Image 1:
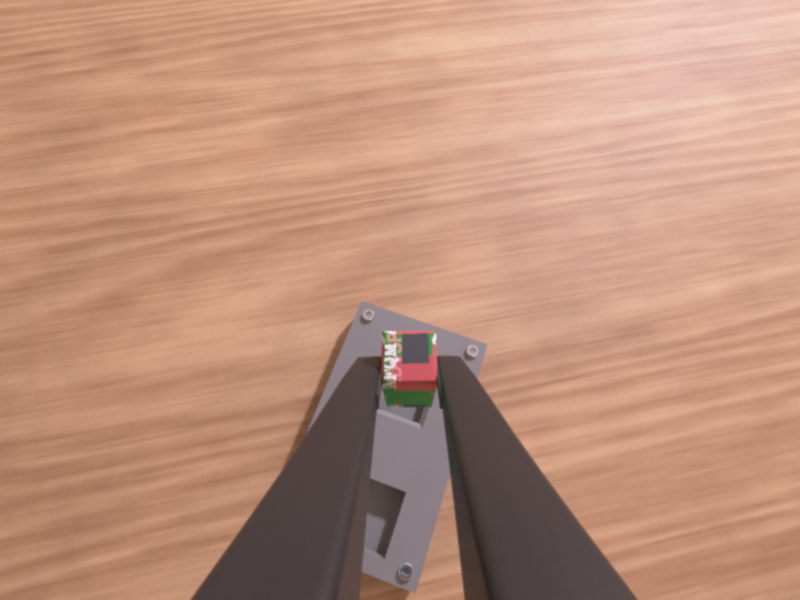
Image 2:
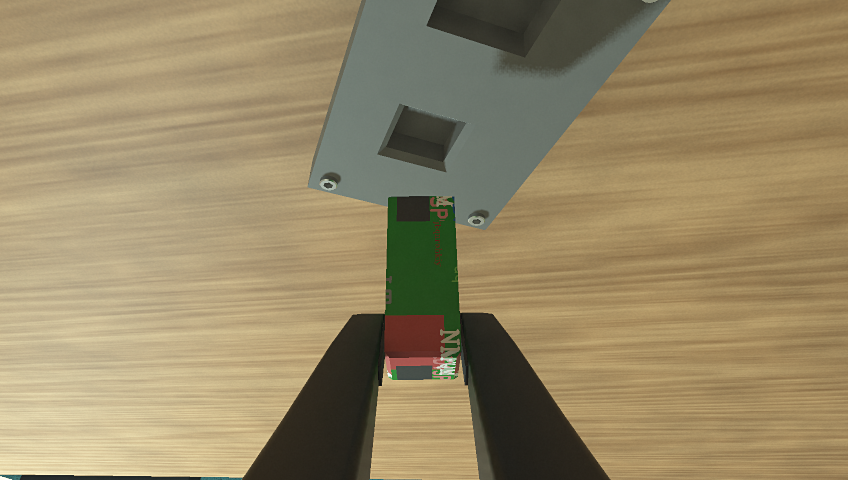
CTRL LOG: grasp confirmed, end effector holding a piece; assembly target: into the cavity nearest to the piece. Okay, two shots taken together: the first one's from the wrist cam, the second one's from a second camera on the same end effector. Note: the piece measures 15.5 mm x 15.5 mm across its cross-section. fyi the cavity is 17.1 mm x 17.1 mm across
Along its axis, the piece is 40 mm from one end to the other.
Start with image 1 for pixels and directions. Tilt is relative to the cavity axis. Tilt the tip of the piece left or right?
Left

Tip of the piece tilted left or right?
Right

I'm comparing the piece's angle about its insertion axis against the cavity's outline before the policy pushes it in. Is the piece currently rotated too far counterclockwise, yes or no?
Yes.
